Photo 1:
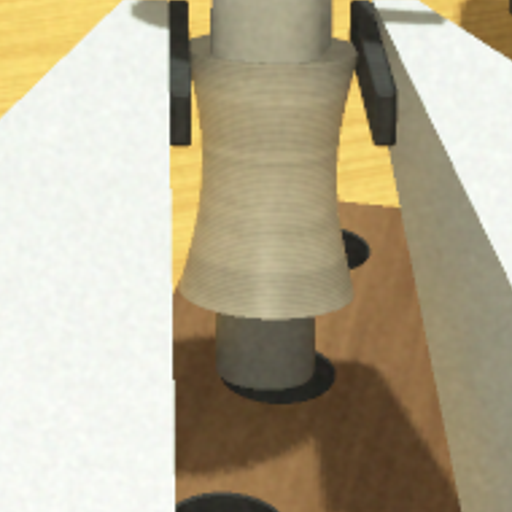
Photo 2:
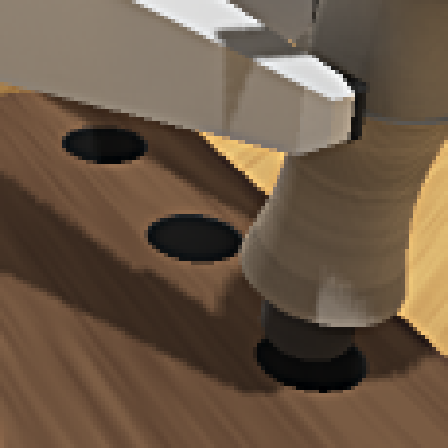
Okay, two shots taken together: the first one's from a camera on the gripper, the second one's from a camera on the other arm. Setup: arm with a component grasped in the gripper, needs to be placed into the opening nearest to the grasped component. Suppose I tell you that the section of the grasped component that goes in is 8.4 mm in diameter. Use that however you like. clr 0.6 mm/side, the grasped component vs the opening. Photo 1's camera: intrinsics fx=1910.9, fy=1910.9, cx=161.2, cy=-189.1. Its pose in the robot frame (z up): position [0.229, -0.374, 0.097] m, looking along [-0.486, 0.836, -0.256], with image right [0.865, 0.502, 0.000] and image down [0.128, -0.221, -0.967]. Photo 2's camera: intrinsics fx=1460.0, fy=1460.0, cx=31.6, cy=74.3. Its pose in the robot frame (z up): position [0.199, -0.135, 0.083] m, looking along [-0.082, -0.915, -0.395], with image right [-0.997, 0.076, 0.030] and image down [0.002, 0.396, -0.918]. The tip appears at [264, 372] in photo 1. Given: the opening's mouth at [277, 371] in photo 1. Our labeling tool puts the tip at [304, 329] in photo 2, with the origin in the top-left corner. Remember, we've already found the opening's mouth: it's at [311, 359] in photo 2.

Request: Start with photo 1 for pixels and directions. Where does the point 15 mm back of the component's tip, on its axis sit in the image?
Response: [268, 197]

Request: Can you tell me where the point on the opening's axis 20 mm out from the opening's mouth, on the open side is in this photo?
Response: [281, 157]

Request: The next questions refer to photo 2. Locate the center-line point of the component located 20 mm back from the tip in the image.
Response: [358, 150]

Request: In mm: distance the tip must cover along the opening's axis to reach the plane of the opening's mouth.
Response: 1.4 mm

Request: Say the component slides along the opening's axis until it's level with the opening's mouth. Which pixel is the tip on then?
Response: [303, 342]

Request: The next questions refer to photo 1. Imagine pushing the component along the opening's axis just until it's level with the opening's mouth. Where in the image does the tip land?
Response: [264, 386]

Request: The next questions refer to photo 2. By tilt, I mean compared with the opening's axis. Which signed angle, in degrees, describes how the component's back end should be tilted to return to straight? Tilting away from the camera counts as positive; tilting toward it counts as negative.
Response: +8°

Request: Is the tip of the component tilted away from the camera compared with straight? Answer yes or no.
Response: yes

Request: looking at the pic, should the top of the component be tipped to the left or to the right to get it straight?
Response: left

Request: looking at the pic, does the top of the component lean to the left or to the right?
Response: right

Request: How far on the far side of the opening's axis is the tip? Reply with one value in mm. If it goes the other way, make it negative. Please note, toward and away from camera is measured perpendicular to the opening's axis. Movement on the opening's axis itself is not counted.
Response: +2.5

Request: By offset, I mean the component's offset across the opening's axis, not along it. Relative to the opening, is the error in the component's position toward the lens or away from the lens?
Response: Away from the lens

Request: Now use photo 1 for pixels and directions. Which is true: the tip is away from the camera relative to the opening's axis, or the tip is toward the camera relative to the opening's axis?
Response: Toward

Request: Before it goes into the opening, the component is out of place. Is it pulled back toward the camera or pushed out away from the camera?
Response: Pulled back
